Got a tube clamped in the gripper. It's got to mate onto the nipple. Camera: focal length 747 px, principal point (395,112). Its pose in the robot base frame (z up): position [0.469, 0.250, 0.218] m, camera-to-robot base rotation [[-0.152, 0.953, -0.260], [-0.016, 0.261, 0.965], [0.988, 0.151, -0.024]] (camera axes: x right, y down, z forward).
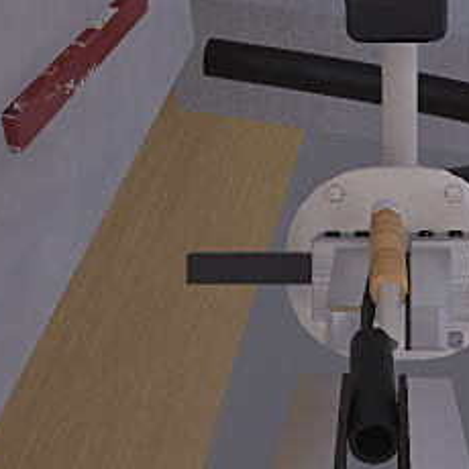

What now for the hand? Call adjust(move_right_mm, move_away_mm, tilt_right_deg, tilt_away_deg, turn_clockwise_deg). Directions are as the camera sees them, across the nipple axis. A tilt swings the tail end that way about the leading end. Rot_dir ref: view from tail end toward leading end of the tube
adjust(3.5, 0.2, -1, 0, 0)
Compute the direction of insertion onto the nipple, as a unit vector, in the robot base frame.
[-0.46, 0.89, -0.08]
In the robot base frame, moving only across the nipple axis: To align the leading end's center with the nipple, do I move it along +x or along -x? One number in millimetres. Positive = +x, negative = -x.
0
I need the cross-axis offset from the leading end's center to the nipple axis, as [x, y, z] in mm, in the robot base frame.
[-0.4, 0.1, 3.5]
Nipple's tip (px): (391,344)
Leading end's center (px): (371,344)
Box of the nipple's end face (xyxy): [380, 335, 401, 354]
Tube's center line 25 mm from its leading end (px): (374,435)
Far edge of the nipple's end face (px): (391,354)
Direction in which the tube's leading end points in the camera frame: [-0.05, -0.22, 0.98]
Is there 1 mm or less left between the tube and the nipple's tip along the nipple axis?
Yes
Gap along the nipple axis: 0 mm
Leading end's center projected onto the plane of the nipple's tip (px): (371,344)
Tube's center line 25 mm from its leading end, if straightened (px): (370,435)
